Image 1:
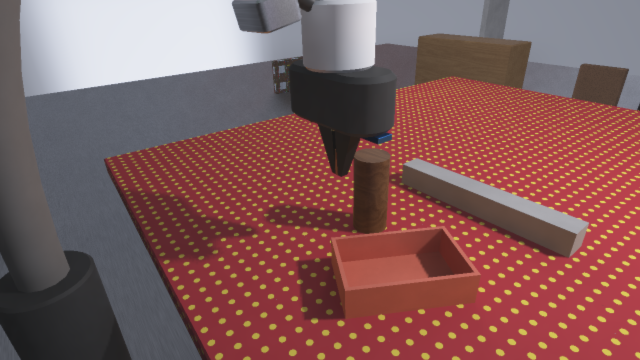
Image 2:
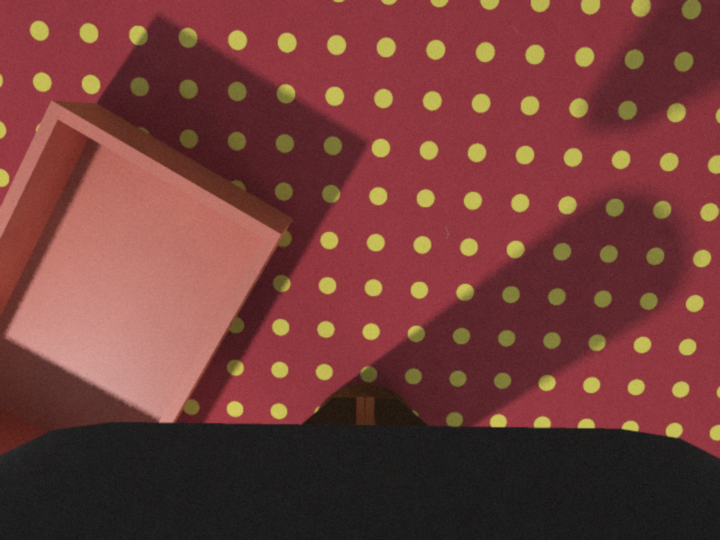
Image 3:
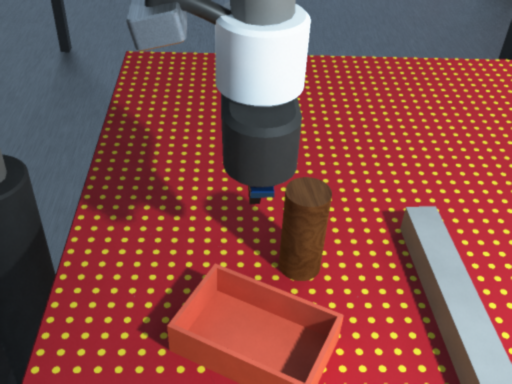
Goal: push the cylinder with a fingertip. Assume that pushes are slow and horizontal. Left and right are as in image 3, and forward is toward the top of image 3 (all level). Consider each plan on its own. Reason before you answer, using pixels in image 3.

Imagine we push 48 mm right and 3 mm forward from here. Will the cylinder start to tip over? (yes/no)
Center of mass: (303, 230)
Path: (254, 199) to (307, 198)
The push is 87 mm up, and the edge of the base is 21 mm past the center of mass.
Tipping takes table friction over about 0.2, and most tables have more.
Answer: yes

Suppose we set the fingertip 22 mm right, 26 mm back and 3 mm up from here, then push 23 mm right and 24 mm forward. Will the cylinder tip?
Center of mass: (303, 230)
Path: (279, 216) to (304, 199)
The push is 90 mm up, and the edge of the base is 21 mm past the center of mass.
Tipping takes table friction over about 0.2, and most tables have more.
Answer: Yes.

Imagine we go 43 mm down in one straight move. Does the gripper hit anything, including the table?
Path of the gripper's tip: (254, 199) to (252, 234)
Height above the table: 87 mm to 44 mm
Nothing is in the way.
Answer: No.

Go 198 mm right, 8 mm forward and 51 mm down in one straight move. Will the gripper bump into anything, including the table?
Path of the gripper's tip: (254, 199) to (456, 240)
Height above the table: 87 mm to 36 mm
After 24 mm, a finger hits the cylinder at (285, 191).
Answer: Yes
